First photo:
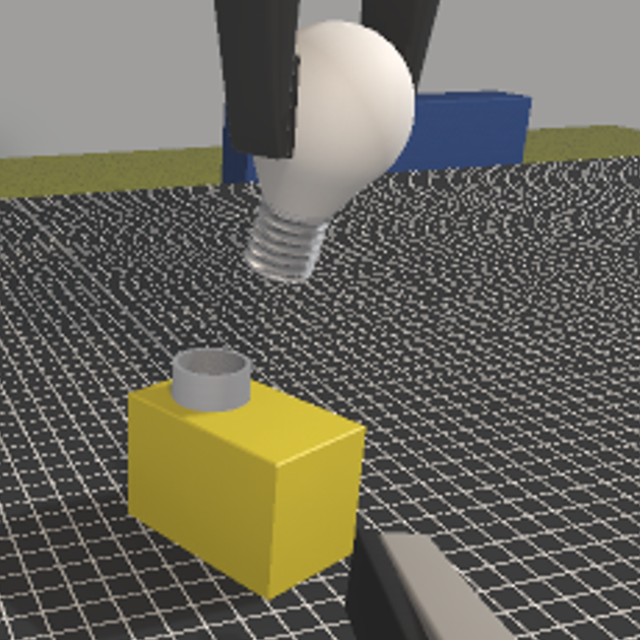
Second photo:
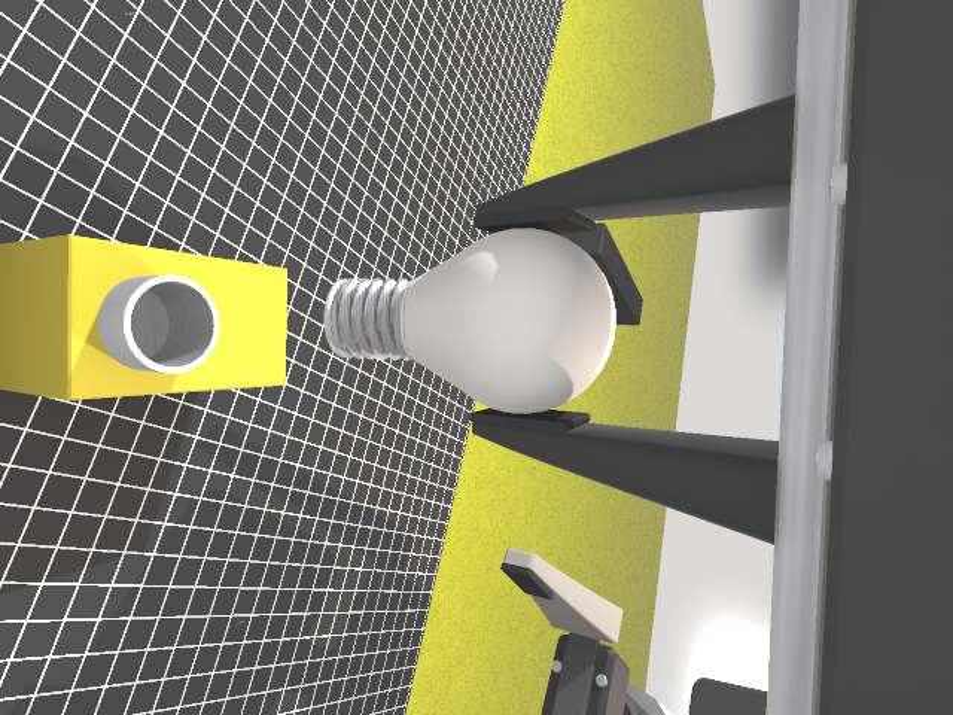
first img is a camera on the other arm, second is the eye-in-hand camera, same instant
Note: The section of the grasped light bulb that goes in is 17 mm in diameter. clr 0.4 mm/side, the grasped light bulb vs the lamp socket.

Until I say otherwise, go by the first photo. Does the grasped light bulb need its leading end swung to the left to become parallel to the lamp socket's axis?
no
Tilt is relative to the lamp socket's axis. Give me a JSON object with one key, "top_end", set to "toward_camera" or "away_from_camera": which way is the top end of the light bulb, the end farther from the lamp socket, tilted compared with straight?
{"top_end": "toward_camera"}
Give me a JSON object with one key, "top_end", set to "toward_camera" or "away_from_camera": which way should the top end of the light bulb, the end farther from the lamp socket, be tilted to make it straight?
{"top_end": "away_from_camera"}
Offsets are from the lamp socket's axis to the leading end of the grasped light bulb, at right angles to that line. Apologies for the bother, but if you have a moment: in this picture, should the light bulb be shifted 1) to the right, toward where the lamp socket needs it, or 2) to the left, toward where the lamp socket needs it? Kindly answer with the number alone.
2
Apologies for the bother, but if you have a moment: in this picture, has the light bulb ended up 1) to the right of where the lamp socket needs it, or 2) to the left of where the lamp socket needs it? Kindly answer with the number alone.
1
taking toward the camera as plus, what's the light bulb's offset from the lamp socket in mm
+10.7 mm
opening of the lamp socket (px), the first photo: [211, 361]
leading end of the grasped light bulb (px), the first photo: [277, 265]
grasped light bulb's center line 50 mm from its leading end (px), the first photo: [346, 54]
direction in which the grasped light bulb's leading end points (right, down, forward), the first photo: [-0.20, 0.78, 0.59]
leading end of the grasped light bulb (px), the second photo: [341, 318]
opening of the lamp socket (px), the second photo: [175, 324]
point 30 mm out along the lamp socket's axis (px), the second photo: [272, 326]
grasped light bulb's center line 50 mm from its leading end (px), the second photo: [584, 323]
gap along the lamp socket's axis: 29.4 mm
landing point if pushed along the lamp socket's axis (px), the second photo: [249, 317]
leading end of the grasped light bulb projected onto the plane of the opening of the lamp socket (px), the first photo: [270, 380]
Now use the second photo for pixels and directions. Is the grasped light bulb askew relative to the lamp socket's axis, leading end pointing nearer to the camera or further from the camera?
nearer
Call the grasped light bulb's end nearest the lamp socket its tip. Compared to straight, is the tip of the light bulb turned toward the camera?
Yes
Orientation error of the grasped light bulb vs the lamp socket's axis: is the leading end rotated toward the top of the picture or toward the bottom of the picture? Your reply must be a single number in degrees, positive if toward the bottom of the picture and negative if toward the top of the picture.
0
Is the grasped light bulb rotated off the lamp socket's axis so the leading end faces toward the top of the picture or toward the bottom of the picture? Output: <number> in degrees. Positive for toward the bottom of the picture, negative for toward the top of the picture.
0
